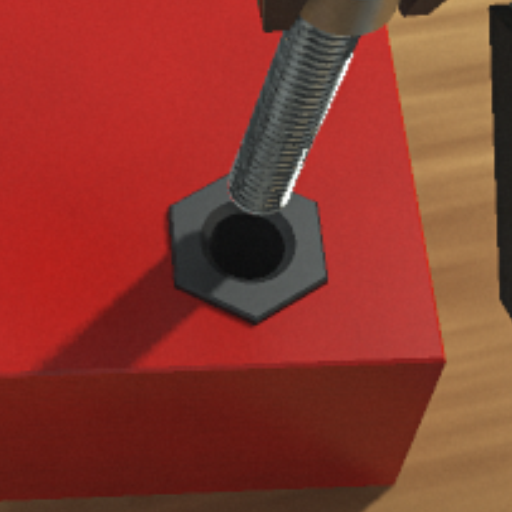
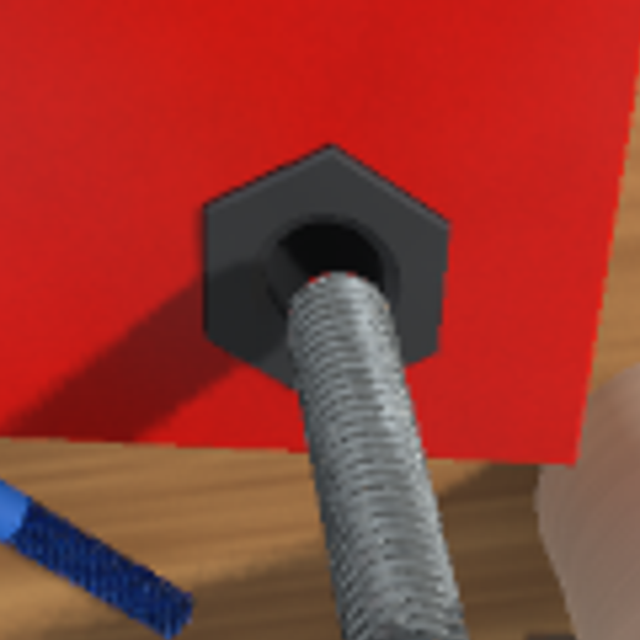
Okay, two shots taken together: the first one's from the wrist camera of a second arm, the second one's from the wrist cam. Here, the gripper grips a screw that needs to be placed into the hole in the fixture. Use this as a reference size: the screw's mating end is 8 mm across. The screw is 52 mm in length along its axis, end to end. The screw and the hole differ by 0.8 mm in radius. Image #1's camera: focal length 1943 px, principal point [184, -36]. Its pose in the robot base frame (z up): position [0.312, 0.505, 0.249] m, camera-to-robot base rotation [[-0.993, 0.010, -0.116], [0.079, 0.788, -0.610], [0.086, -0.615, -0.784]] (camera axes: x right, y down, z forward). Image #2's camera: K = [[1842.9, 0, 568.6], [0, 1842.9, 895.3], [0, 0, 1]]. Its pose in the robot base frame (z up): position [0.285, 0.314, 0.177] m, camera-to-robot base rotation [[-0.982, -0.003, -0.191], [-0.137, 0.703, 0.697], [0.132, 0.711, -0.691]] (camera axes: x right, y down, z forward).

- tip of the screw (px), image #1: [257, 188]
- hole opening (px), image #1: [248, 240]
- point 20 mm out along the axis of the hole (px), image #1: [267, 154]
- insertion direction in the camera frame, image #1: [-0.09, 0.62, 0.78]
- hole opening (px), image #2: [326, 286]
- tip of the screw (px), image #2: [337, 318]
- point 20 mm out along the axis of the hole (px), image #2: [337, 419]
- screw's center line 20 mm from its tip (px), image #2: [371, 478]
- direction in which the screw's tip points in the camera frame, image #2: [-0.20, -0.75, 0.63]
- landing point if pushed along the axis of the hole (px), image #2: [332, 261]
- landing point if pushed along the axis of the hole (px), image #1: [249, 226]
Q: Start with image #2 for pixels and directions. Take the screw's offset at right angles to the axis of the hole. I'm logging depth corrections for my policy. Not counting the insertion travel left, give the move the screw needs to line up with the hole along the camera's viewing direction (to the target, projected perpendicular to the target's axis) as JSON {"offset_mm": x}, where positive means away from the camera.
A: {"offset_mm": 2.0}
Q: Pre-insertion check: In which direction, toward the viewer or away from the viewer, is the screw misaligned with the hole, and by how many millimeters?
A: Toward the viewer, 2.0 mm
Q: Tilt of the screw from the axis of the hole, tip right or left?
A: left
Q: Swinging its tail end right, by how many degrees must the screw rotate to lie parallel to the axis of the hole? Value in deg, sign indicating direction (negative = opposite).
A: -4
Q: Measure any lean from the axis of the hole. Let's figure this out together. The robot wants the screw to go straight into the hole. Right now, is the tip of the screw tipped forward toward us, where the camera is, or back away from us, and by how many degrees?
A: Forward toward us, 4 degrees.
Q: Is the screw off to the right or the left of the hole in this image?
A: The right
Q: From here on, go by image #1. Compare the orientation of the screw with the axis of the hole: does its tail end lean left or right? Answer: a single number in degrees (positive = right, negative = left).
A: 5
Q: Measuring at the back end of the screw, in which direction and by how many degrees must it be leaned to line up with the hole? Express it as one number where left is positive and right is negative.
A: +5°
